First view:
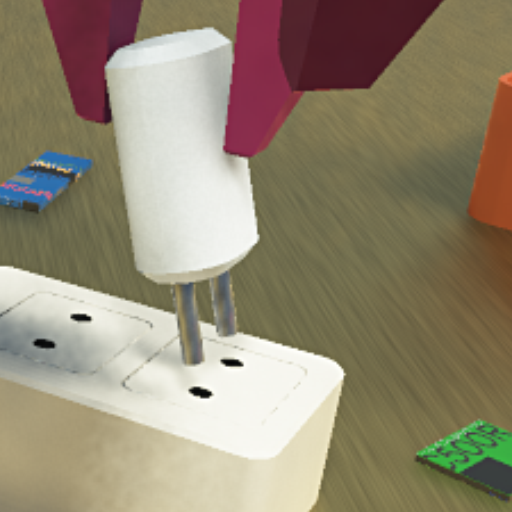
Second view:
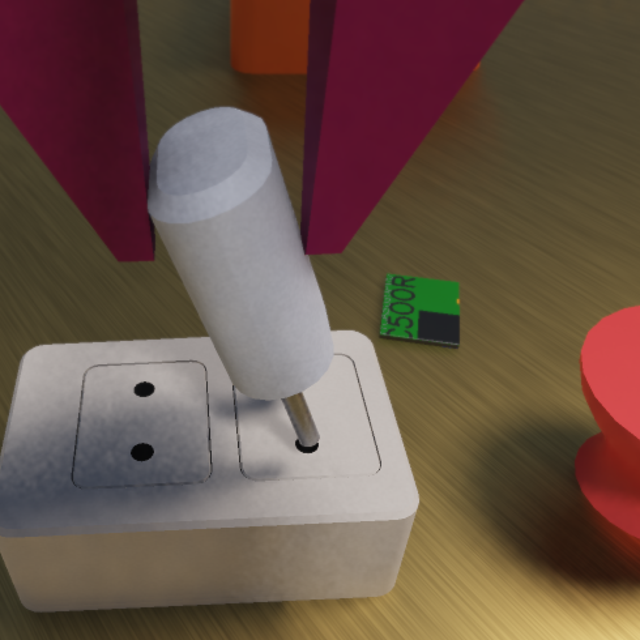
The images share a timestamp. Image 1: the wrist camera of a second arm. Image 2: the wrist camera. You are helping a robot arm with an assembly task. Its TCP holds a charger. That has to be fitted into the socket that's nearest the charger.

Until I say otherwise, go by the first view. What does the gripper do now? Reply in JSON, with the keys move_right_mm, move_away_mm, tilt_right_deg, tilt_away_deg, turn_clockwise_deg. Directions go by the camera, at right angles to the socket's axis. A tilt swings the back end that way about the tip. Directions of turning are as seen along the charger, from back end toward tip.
{"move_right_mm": 2.0, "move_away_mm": 5.1, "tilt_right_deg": 17, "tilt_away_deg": -6, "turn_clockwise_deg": -1}
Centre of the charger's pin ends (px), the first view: [211, 349]
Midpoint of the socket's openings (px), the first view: [216, 377]
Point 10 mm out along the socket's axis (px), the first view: [224, 334]
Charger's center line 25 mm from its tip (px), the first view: [194, 232]
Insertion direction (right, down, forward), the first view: [-0.09, 0.92, 0.38]
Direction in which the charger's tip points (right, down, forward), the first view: [0.18, 0.96, 0.21]
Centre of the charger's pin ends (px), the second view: [304, 405]
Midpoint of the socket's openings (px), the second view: [301, 411]
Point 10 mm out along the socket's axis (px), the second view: [303, 381]
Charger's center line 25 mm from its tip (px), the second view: [271, 323]
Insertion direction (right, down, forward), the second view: [0.04, 0.73, 0.69]
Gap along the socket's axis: 8.2 mm
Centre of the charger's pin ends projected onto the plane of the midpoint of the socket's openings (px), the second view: [302, 430]
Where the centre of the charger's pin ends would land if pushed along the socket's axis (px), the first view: [205, 385]
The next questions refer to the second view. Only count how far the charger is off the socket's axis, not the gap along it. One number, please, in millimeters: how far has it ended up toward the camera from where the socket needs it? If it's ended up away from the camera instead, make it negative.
+5.5 mm
